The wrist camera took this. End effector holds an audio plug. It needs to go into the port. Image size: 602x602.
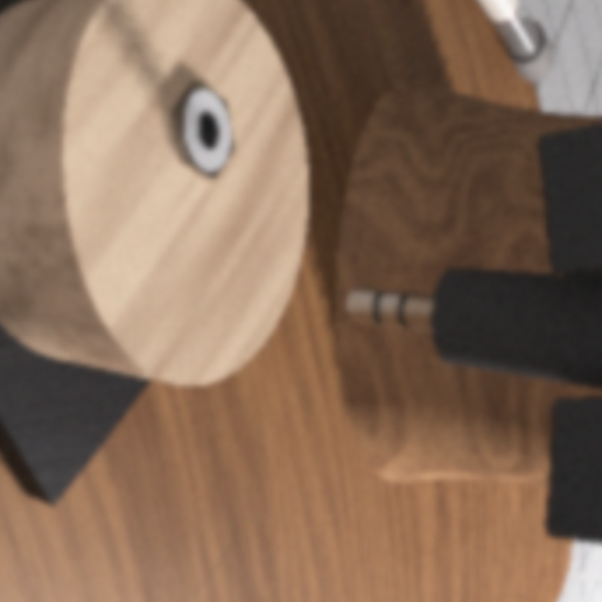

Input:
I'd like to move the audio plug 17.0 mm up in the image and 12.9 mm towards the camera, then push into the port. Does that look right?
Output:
Not yet. Swing the audio plug's tail end 7 degrees away from the camera, pivoting on its leading end. Then make that move, and slide it straight in.
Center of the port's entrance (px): x=208, y=130
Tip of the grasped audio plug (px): x=352, y=304
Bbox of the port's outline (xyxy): [196, 110, 219, 150]
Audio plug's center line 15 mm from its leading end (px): x=460, y=316
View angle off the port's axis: 51 degrees
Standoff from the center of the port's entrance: 11.2 mm
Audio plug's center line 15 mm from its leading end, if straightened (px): x=467, y=321
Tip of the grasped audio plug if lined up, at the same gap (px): x=289, y=126
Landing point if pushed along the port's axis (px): x=275, y=294
